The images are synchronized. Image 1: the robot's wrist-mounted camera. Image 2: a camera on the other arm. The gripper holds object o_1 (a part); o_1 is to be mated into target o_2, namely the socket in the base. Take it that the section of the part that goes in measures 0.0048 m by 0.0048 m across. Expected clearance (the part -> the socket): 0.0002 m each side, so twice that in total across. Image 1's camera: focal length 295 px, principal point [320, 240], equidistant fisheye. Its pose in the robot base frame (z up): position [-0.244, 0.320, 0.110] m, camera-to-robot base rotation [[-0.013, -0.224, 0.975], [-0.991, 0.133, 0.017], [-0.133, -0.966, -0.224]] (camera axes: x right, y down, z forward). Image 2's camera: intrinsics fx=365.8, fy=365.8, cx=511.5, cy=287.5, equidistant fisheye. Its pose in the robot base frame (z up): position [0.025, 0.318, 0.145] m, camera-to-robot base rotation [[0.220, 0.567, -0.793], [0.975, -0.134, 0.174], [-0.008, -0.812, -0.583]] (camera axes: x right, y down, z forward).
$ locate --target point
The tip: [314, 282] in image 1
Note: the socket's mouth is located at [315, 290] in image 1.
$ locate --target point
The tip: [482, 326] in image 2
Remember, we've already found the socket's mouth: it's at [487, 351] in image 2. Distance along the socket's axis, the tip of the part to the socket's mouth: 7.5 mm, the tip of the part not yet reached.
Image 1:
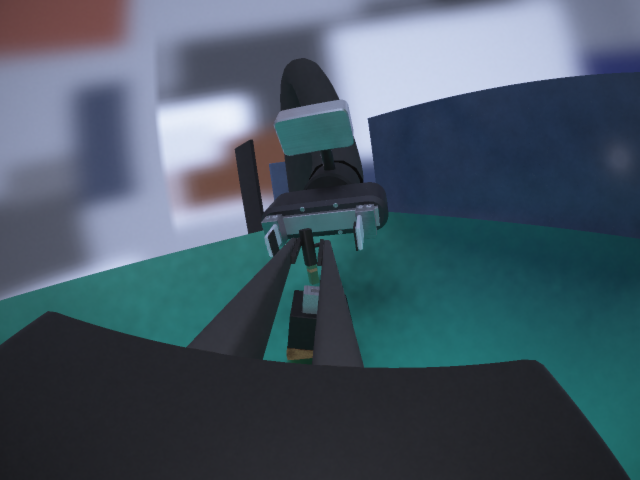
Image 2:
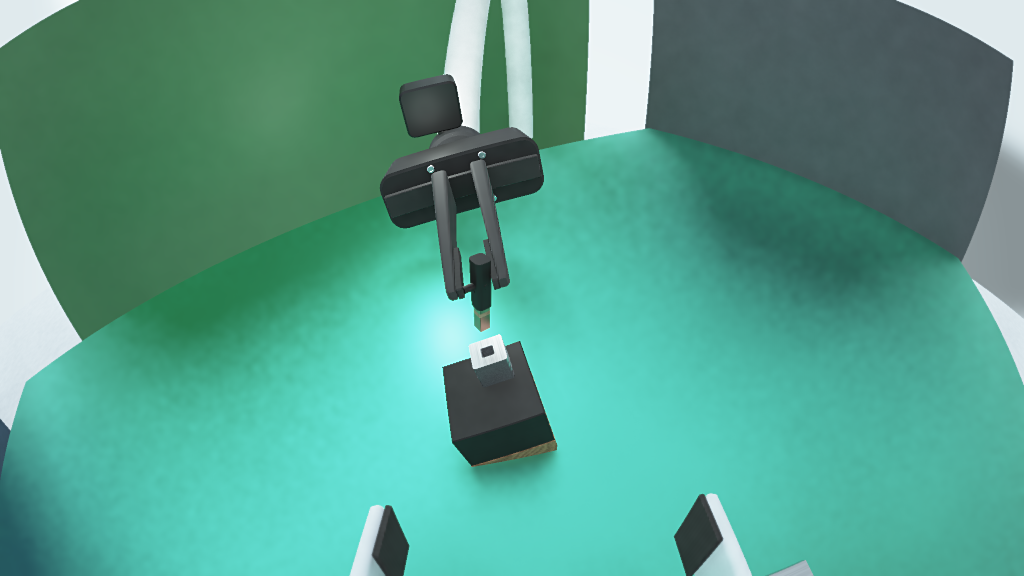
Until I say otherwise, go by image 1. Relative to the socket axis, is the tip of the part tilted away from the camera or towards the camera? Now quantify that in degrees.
1 degree towards

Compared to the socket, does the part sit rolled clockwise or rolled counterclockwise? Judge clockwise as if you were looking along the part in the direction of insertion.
counterclockwise

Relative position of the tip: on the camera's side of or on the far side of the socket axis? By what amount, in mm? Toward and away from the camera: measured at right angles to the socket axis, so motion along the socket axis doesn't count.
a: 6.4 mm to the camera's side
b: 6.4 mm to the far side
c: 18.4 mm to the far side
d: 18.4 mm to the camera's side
a

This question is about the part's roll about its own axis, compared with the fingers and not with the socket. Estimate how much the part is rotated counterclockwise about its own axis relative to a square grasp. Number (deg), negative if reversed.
28

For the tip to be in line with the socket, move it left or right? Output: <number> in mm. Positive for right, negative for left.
1.0

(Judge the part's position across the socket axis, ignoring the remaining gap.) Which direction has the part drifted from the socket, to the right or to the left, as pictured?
It has drifted to the left.

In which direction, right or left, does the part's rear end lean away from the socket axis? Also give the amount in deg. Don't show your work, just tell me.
16 degrees left

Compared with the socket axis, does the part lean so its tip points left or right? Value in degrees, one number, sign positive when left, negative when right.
-16
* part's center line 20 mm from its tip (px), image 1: [308, 249]
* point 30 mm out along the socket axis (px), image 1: [320, 243]
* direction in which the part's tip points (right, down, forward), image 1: [0.16, 0.97, 0.20]
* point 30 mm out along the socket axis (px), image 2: [462, 295]
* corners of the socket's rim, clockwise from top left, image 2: [480, 348], [492, 344], [494, 353], [482, 358]
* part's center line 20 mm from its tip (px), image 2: [480, 286]
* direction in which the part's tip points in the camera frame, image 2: [-0.03, 0.80, 0.60]
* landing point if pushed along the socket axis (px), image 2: [487, 339]
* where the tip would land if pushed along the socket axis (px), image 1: [313, 294]

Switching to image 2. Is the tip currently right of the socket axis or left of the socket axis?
right

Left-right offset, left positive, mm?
-2.0 mm
